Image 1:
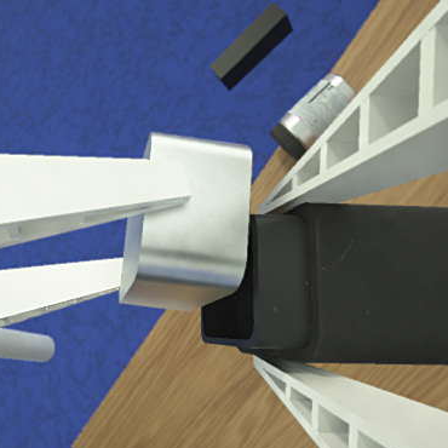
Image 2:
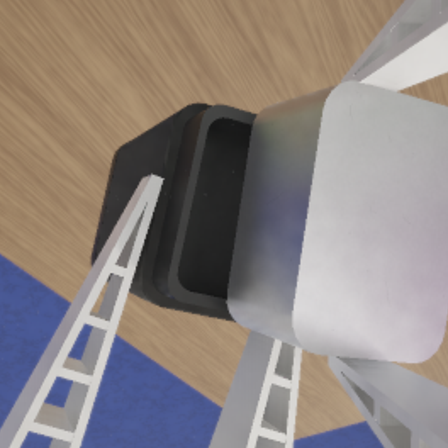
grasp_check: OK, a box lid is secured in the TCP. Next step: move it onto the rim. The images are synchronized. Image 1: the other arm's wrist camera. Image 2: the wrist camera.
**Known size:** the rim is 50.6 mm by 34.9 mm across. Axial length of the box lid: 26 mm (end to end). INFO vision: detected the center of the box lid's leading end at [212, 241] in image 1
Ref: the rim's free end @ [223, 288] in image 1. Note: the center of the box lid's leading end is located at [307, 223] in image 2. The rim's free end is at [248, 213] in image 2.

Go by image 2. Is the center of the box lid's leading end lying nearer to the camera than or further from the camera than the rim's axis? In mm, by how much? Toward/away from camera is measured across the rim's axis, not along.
Further, 15 mm
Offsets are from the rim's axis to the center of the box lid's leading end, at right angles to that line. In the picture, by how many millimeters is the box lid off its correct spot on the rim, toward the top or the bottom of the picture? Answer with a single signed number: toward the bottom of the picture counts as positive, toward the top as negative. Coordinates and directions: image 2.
+3 mm
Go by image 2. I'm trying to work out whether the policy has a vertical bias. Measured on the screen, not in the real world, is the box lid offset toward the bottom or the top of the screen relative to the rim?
Bottom
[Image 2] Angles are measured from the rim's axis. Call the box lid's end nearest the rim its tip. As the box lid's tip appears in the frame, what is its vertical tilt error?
Tip tilted up
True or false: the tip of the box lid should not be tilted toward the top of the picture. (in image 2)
True
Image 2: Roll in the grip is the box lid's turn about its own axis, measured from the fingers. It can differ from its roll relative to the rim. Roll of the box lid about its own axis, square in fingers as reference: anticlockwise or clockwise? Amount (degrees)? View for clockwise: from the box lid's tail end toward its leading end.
Clockwise, 7°
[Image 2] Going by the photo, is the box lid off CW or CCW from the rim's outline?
It's off 4° CCW.
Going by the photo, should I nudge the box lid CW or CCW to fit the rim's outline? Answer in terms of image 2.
Nudge it 4° CW.
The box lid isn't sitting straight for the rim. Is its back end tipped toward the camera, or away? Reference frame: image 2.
Away
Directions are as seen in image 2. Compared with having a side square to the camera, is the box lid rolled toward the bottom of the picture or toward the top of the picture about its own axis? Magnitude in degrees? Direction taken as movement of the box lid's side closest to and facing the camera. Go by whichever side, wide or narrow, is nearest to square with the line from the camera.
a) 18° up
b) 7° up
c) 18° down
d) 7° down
b
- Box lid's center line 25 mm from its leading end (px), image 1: [134, 231]
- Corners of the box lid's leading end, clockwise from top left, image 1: [254, 133], [246, 288], [185, 314], [193, 213]
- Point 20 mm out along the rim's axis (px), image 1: [159, 287]
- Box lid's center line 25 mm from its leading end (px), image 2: [384, 226]
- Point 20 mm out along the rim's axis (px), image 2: [290, 211]
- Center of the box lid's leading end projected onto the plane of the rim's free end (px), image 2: [300, 223]
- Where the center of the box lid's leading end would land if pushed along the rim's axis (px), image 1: [222, 241]
